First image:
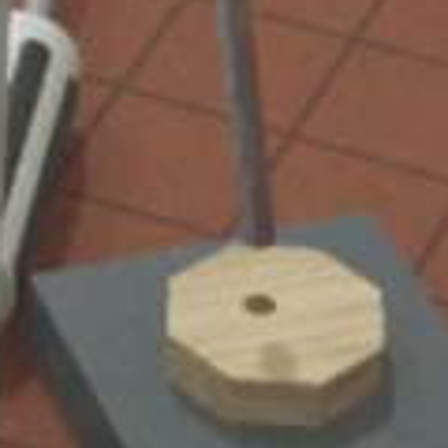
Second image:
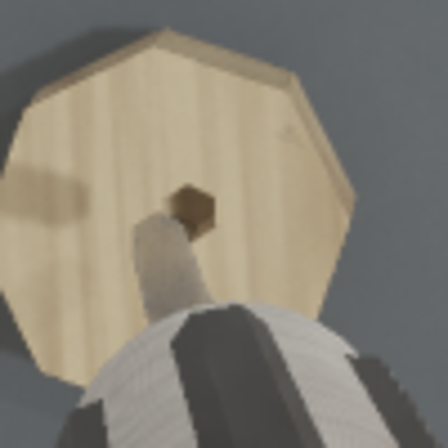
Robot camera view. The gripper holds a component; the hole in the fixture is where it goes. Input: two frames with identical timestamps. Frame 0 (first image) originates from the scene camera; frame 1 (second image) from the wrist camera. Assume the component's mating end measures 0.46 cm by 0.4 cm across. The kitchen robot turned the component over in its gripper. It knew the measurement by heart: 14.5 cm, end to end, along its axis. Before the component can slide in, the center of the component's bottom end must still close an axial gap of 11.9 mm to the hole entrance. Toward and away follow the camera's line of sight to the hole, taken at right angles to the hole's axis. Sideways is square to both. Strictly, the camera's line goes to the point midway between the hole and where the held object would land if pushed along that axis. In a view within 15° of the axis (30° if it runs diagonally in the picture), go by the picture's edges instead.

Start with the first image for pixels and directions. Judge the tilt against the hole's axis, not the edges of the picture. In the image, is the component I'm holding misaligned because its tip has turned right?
Yes

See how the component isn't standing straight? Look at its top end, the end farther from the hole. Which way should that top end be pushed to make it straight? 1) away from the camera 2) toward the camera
2

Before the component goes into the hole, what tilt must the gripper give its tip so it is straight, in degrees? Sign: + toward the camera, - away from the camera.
-6°

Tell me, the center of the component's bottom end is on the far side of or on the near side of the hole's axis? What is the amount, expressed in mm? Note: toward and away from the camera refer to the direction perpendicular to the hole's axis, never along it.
1.5 mm to the near side

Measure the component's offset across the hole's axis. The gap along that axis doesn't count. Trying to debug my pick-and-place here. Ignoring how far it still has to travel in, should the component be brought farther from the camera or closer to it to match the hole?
Farther
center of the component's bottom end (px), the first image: (261, 242)
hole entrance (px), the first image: (259, 304)
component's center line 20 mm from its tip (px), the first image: (245, 114)
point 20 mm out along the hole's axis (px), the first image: (270, 188)
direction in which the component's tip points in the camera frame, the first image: [0.15, 0.87, 0.46]
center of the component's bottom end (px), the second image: (157, 239)
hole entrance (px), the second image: (189, 213)
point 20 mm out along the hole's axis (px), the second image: (159, 281)
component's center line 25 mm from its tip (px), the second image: (173, 289)
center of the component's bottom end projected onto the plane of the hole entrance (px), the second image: (175, 201)
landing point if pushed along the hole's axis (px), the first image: (255, 311)

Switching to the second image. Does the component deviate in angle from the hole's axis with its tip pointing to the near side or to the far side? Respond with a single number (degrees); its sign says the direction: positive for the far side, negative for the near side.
10

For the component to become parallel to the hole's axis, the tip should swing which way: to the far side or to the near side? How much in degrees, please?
10° to the near side
